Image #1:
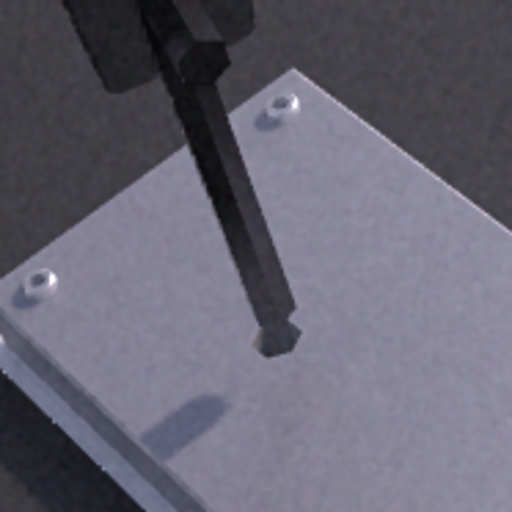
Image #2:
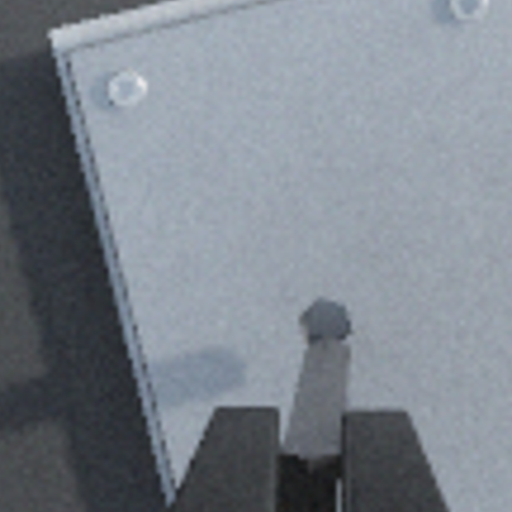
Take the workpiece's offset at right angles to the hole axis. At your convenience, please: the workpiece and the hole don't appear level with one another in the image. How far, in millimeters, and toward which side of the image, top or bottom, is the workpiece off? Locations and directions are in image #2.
Toward the bottom, 2.4 mm

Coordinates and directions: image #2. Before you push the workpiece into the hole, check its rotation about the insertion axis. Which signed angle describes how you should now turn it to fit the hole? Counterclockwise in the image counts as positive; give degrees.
+15°

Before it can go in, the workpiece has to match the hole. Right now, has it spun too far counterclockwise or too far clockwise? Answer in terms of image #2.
clockwise
